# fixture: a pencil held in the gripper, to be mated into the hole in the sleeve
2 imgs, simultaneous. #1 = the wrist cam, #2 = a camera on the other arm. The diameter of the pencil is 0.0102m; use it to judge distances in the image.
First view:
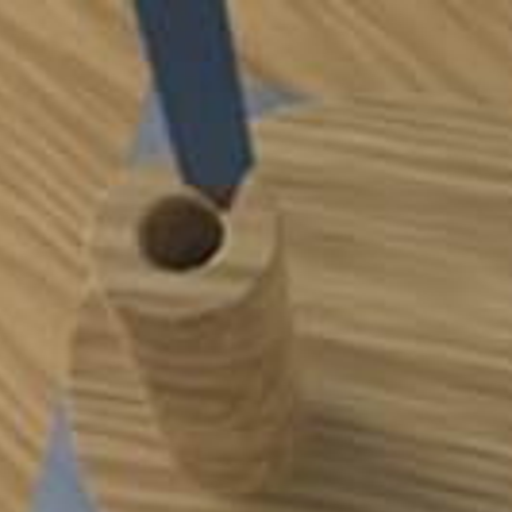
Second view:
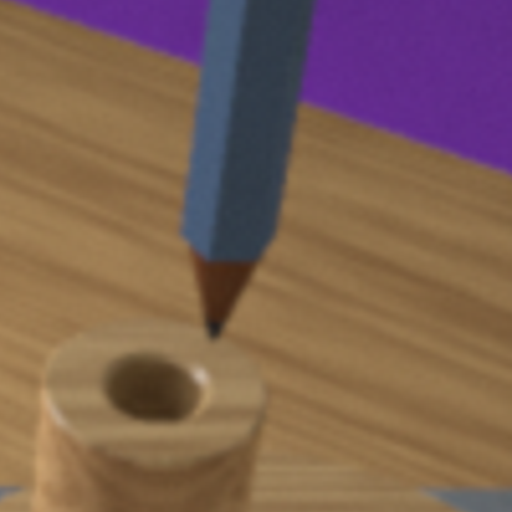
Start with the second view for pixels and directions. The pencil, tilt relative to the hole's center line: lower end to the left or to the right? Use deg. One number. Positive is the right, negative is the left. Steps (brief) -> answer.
Lower end at (213, 338)
30 mm back along its center line: (247, 103)
If it were straight, that would be at (247, 103)
The difference has a component of 0.0 px to the right
At about 10.08 px/mm, that's 0.0 / 10.08 = 0.0 mm
Its upper end leans asin(0.0 / 30) = 0° that way
Final answer: 0

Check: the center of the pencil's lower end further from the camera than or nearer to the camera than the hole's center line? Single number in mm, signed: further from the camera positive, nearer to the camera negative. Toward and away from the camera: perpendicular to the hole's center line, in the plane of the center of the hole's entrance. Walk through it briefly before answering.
The second view: lower end at (213, 338), hole at (155, 386)
The first view: lower end at (224, 210), hole at (182, 233)
Let g be the gap along the axis, d the offset away from the second view's camera, and s the offset to the right in the second view
s ≈ 5.6 mm
In the second view it looks 5.9 mm out along the axis: 0.77 g + 0.64 d - 0.01 s = 5.9
In the first view it looks 5.9 mm across the axis (right is positive): 0.61 d + 0.79 s = 5.9
Solving: g = 5.7 mm, d = 2.4 mm
Final answer: 2.4

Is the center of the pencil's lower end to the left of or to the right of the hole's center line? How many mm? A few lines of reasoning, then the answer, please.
Lower end at (213, 338), hole at (155, 386)
Gap along the axis ≈ 5.8 mm
Pushed straight in, it lands at (207, 379)
Its miss has a component of 50.1 px to the right
Scale that way ≈ 8.97 px/mm
Offset = 50.1 / 8.97 = 5.6 mm
Final answer: Right, 5.6 mm
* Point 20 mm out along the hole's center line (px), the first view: (161, 159)
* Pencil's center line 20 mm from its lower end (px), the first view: (207, 133)
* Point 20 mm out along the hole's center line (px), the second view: (173, 239)
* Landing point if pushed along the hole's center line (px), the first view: (229, 231)
